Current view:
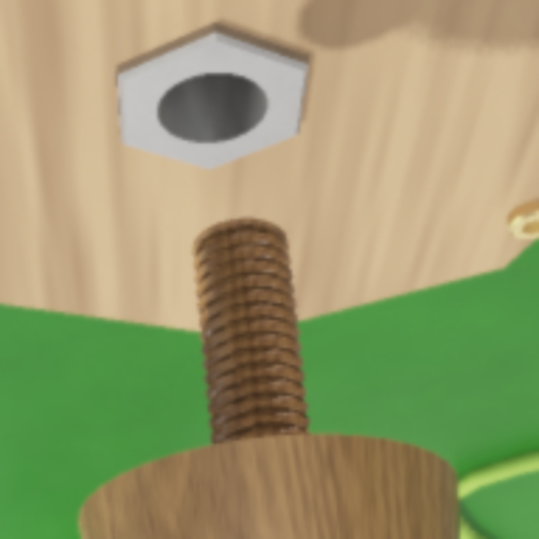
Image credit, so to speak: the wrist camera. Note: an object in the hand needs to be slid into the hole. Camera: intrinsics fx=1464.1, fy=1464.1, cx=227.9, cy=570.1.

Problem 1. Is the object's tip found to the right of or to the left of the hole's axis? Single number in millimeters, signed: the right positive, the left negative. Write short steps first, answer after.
Tip at [239, 241], hole at [212, 109]
Gap along the axis ≈ 14.2 mm
Pushed straight in, it lands at [223, 95]
Its miss has a component of 12.2 px to the right
Scale that way ≈ 11.8 px/mm
Offset = 12.2 / 11.8 = 1.0 mm
Answer: +1.0
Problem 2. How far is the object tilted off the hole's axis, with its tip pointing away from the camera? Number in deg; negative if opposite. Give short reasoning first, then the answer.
If it were straight, the object would be seen about 58° from end-on
It's seen about 60° from end-on
Its back end leans 60 - 58 = 2° further from the camera, so its tip points nearer to the camera
Answer: -2
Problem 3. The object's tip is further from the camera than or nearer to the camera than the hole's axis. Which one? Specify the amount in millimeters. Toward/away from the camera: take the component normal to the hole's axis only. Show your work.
Tip at [239, 241], hole at [212, 109]
Gap along the axis ≈ 14.2 mm
Pushed straight in, it lands at [223, 95]
Its miss has a component of 12.0 px nearer to the camera
Scale that way ≈ 7.42 px/mm
Offset = 12.0 / 7.42 = 1.6 mm
Answer: Nearer, 1.6 mm
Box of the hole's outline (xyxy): [157, 72, 267, 143]
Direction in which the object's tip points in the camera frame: [-0.09, -0.95, 0.29]
